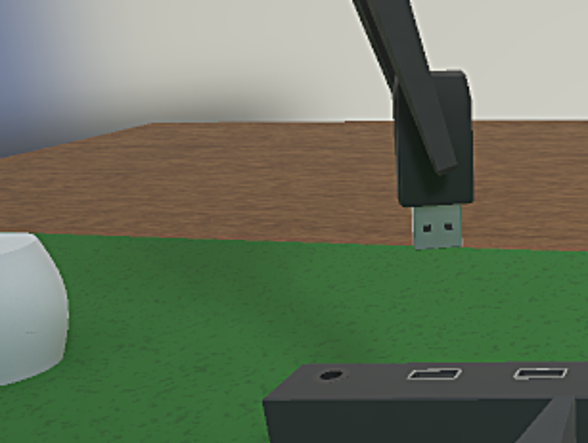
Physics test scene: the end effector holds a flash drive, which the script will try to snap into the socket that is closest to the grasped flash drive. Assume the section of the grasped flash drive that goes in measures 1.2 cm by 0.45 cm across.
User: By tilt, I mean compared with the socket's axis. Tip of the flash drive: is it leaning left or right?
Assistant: Left.

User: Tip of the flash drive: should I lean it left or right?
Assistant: Right.

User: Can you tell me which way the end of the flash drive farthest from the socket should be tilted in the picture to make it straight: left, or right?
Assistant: Left

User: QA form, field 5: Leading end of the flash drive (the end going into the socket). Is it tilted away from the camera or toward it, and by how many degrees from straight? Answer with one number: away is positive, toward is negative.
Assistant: 4°

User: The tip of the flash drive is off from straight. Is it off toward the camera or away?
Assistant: away

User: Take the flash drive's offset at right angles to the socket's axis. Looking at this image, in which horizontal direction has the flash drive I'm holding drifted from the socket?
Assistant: To the right.

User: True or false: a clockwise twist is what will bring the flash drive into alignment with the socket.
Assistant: True

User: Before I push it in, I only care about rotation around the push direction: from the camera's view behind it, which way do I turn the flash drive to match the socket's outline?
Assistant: Clockwise

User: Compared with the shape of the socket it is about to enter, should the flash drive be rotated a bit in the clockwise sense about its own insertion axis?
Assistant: Yes
